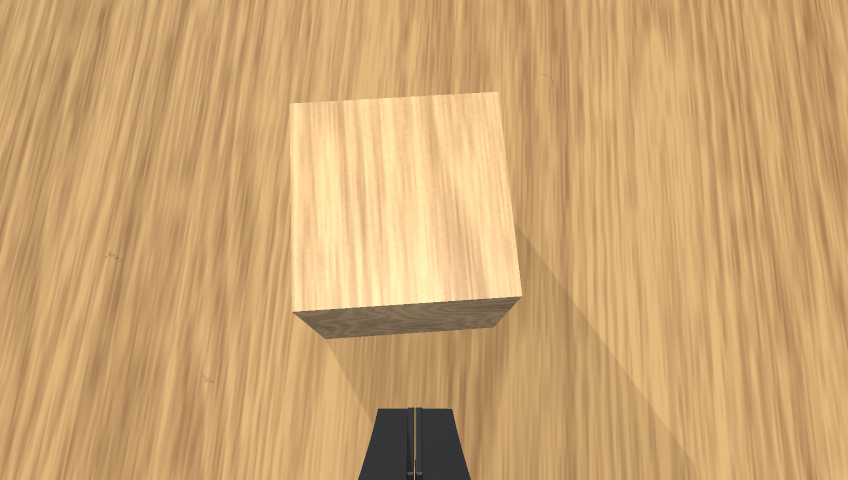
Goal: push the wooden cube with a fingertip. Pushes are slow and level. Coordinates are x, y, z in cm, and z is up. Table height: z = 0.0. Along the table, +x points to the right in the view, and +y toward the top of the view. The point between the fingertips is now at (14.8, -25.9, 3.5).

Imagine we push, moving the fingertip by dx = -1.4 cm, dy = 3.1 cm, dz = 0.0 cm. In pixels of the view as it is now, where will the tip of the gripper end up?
(355, 281)

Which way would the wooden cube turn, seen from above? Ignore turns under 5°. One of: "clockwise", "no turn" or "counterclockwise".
clockwise

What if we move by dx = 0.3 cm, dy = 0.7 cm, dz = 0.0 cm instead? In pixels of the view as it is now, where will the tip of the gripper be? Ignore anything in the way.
(429, 385)

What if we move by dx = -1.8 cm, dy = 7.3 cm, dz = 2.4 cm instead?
(331, 67)
